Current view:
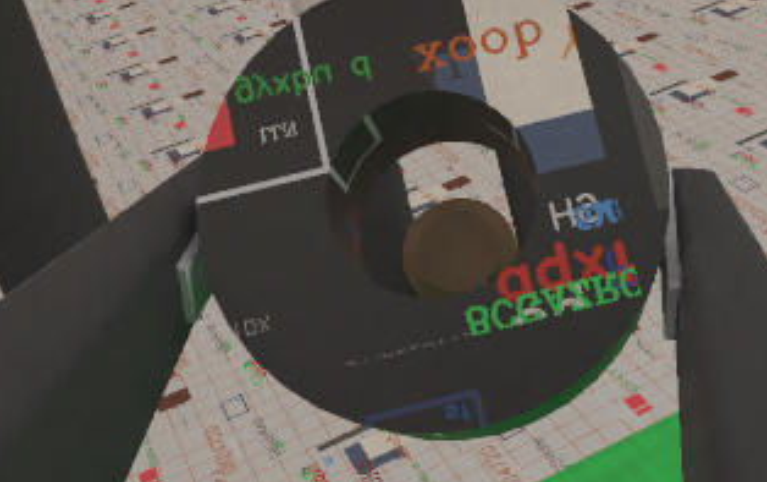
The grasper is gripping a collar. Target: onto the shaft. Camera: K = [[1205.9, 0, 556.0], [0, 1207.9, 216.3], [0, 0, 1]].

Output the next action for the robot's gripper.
It's lined up and straight, so guide it straight on.
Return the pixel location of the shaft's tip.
(458, 250)
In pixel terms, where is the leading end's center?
(452, 230)
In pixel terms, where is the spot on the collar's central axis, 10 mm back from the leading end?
(440, 209)
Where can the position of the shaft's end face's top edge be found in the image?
(459, 210)
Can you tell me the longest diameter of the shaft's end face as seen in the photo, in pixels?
83
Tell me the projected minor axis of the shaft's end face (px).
80
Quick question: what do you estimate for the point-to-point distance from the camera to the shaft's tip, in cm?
12.5 cm
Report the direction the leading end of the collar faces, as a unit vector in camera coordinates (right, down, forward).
[0.02, 0.22, 0.98]
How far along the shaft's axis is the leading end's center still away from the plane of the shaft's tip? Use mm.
Unclear from nearly end-on: roughly 0 to 13 mm. A look from the side would settle it.
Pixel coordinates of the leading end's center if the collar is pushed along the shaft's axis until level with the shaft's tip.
(453, 232)
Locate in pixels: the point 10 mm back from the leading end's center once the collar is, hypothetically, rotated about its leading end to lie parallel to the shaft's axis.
(440, 209)
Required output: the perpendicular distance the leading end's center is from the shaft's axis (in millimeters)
1.9
